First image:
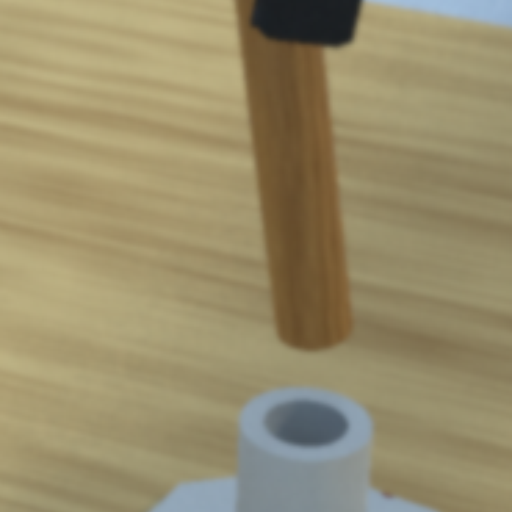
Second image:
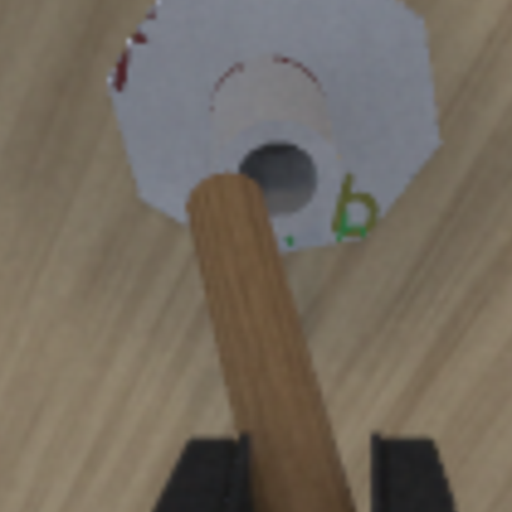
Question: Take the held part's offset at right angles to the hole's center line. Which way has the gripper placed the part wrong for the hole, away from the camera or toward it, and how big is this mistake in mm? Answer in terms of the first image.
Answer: Away from the camera, 8.3 mm.
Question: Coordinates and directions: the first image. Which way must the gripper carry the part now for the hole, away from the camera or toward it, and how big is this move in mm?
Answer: Toward the camera, 8.3 mm.
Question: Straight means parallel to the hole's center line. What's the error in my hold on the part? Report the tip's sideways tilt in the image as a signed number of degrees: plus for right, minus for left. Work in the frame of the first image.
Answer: 8°
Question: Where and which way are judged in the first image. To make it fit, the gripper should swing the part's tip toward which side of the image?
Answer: Left
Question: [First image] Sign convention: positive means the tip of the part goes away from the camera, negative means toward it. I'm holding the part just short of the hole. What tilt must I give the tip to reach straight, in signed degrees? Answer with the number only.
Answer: -8
